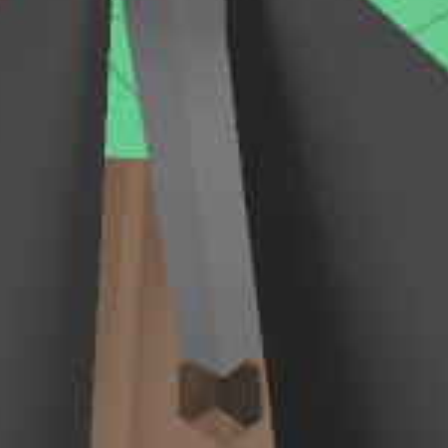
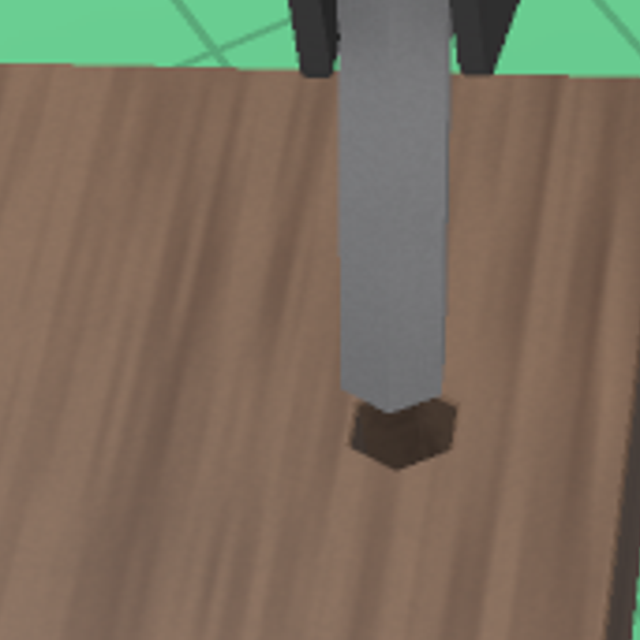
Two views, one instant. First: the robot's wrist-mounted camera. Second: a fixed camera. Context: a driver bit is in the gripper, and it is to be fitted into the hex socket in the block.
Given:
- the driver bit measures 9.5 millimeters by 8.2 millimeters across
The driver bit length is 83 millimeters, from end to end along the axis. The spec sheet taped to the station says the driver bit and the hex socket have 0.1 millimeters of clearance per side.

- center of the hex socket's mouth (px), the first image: (219, 389)
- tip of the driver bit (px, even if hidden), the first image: (220, 331)
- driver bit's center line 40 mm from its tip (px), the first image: (177, 18)
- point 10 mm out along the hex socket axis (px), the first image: (221, 325)
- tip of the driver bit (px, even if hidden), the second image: (393, 375)
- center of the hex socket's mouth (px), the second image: (404, 425)
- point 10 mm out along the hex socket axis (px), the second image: (391, 345)
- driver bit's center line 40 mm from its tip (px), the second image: (395, 22)
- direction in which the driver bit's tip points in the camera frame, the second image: [-0.08, 0.64, 0.77]
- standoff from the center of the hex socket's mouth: 7 mm
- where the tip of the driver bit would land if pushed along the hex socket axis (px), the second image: (403, 434)
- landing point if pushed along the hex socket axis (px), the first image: (218, 378)
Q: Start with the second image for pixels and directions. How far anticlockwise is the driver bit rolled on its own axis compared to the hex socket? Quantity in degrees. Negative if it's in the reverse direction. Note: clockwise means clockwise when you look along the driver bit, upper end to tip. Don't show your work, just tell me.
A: +2
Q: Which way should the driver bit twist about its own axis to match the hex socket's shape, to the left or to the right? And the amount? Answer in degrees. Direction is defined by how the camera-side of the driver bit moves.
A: left, 2°
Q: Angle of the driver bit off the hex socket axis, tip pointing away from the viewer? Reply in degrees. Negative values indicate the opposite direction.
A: +1
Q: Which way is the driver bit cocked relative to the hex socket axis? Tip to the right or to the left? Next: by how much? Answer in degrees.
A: left, 6°
